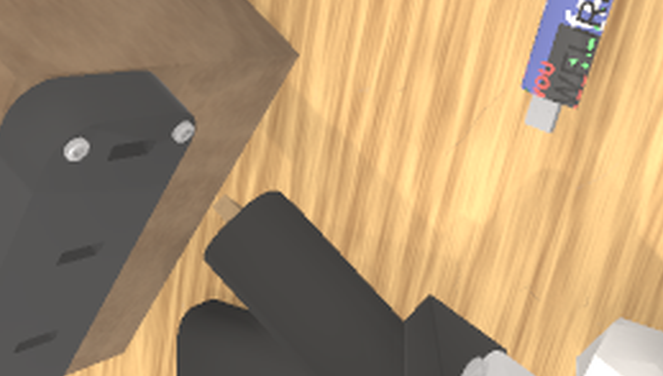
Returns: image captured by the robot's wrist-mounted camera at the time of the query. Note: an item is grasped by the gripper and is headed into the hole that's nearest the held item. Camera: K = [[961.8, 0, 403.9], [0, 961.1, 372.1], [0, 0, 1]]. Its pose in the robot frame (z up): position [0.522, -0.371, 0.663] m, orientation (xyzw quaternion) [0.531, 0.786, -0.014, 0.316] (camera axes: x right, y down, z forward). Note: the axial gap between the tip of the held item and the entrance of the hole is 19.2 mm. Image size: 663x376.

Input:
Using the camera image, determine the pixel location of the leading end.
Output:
(227, 206)

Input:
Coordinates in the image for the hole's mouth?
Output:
(132, 149)

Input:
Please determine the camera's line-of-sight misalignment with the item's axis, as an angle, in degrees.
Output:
68°

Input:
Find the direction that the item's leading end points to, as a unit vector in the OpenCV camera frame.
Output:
[-0.67, -0.73, 0.14]

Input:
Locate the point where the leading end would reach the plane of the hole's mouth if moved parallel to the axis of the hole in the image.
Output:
(169, 143)

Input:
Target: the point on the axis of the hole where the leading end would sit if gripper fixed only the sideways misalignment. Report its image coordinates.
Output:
(192, 215)

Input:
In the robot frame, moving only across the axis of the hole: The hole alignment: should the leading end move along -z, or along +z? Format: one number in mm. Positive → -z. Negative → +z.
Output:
-10.8

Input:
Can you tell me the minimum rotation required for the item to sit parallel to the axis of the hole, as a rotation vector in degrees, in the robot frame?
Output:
[0, 0, 0]

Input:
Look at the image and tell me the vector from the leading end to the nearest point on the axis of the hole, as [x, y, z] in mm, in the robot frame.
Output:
[-0.1, 0.0, 10.8]

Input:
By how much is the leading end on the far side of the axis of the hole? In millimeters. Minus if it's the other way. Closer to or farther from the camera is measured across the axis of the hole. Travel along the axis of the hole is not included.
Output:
8.5

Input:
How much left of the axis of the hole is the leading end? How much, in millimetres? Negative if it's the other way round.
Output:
-6.6

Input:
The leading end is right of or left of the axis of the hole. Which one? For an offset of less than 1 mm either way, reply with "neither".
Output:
right

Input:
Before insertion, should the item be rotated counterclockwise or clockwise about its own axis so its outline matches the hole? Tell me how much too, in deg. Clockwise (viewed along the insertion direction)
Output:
counterclockwise, 32°

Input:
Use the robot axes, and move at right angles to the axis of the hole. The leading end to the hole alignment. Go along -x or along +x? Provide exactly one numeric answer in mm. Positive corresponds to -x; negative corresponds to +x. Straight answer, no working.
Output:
0.1

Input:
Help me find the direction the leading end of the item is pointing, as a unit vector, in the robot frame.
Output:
[-0.39, -0.92, 0.00]
